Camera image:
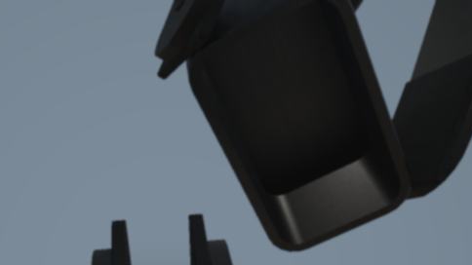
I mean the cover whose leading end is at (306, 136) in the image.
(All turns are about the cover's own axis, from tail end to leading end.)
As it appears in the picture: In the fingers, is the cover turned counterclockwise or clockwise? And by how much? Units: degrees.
Clockwise, 32 deg
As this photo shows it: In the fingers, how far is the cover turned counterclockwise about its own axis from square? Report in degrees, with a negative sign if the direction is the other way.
-32
